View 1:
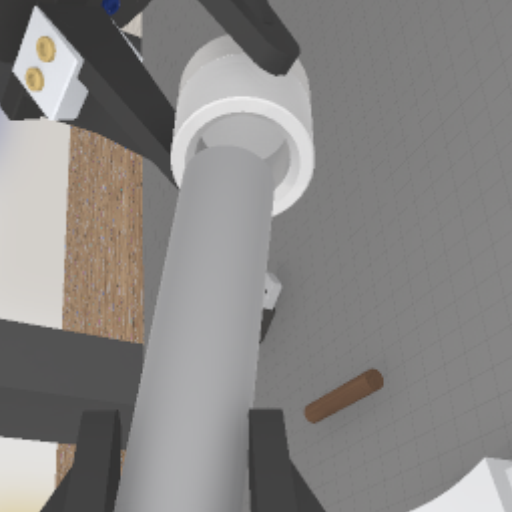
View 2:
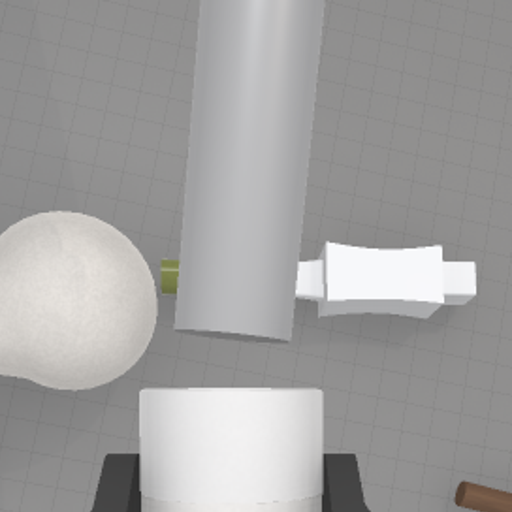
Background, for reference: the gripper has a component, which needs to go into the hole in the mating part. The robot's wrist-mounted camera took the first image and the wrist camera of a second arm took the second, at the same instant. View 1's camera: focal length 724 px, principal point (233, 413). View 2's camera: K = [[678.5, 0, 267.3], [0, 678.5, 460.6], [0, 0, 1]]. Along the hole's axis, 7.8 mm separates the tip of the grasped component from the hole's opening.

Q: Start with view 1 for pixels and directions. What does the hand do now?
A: Tilt the component's tail end 4 degrees right and 4 degrees towards the camera, pivoting on its leading end. Shift the component 3 mm right and 1 mm away from the camera. Then slide it straight in.

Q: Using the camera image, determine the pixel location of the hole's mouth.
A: (242, 165)

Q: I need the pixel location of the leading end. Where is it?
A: (228, 184)

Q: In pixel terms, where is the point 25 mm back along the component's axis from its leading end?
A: (213, 283)

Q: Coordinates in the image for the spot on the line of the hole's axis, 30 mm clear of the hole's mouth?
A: (239, 271)

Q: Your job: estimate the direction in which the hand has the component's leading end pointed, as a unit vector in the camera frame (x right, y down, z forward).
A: [0.10, -0.84, 0.54]

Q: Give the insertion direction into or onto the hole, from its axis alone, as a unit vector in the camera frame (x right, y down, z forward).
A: [0.02, -0.80, 0.60]

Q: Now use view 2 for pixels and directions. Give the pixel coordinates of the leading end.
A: (232, 336)

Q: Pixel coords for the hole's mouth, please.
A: (231, 389)

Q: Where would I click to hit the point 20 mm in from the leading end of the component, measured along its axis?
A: (245, 197)

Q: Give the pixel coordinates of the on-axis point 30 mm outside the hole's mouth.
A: (230, 187)

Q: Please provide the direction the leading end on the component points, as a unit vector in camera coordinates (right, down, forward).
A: [-0.10, 0.99, 0.12]

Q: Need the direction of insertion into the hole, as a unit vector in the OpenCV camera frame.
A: [0.00, 1.00, 0.09]

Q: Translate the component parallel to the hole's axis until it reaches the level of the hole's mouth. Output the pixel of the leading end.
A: (232, 389)

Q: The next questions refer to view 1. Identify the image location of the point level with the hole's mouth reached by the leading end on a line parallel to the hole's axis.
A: (229, 160)

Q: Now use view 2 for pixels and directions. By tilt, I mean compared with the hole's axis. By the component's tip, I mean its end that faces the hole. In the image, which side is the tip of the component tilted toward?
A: Left

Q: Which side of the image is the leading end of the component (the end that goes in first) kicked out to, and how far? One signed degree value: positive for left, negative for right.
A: 6°

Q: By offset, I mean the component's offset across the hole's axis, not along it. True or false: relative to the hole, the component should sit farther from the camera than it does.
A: True

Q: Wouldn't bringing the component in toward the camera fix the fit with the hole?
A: No
